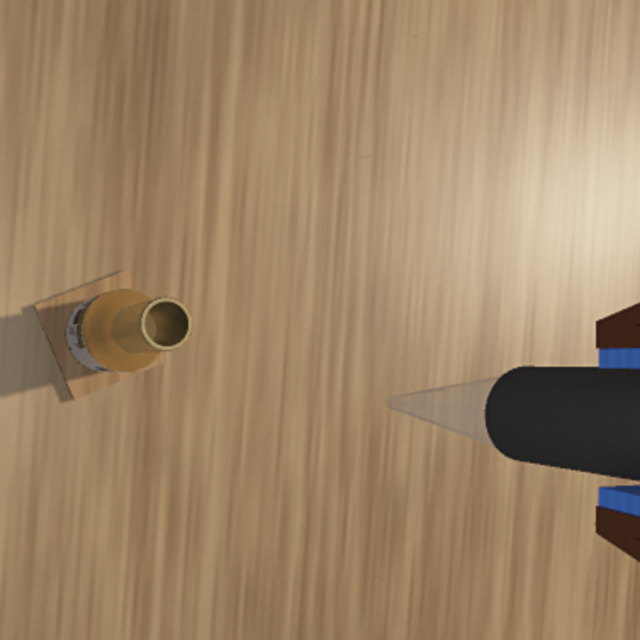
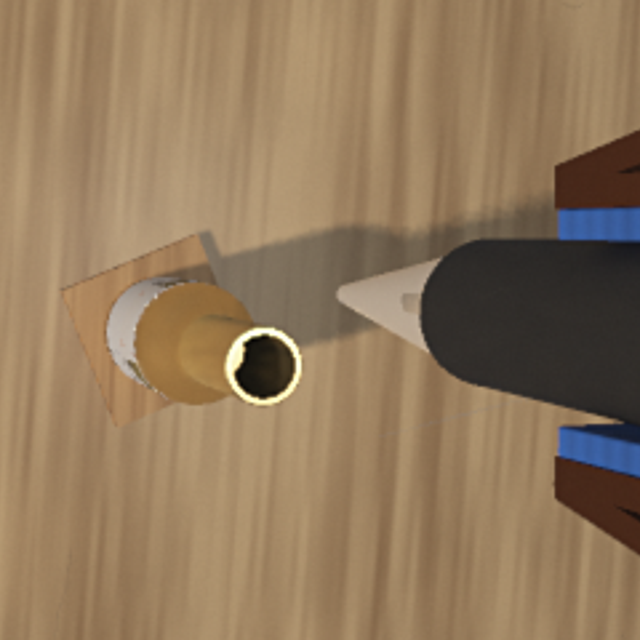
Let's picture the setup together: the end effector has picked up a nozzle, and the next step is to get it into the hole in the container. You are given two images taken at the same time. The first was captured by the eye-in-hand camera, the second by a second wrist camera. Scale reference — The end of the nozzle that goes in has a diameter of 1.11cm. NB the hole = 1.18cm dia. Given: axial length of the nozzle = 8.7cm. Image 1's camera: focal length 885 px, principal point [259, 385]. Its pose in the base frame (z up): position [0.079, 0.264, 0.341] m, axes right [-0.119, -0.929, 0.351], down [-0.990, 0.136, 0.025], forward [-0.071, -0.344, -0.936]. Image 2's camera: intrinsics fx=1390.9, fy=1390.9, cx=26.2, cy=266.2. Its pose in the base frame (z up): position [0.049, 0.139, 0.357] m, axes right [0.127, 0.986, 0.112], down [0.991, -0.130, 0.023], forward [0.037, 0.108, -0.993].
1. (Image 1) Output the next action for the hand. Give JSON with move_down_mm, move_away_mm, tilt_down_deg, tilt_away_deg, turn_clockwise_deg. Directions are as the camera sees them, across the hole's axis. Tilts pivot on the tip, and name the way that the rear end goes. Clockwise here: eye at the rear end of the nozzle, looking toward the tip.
{"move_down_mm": -17.1, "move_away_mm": -16.1, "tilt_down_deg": 0, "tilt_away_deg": 0, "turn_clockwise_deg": 0}
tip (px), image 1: [391, 402]
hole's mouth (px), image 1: [166, 323]
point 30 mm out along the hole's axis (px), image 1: [200, 318]
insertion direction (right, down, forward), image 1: [-0.35, -0.03, 0.94]
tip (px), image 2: [346, 294]
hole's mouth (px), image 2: [264, 366]
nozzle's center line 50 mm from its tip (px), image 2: [570, 322]
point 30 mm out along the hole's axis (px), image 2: [318, 384]
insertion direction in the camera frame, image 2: [-0.11, -0.02, 0.99]
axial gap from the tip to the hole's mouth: 89.6 mm
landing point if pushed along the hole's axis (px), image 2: [172, 272]
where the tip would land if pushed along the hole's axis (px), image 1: [227, 387]
